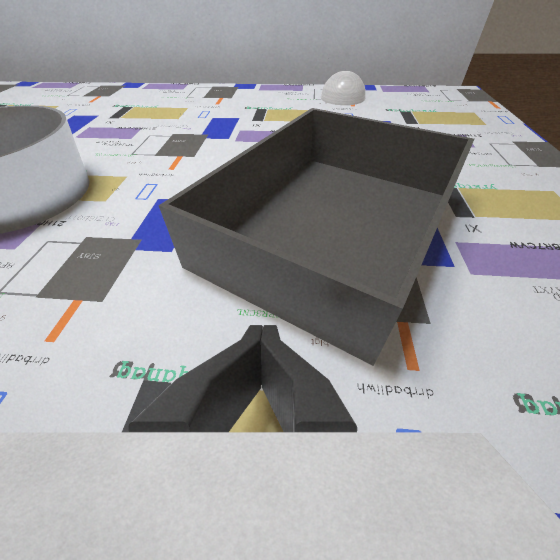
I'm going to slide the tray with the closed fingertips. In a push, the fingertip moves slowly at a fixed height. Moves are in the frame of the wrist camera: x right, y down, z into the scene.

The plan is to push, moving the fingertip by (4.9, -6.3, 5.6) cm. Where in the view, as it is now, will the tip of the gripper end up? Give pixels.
(340, 235)

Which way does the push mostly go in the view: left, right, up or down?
up

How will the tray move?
It slides, and turns counterclockwise by about 10° (seen from above).
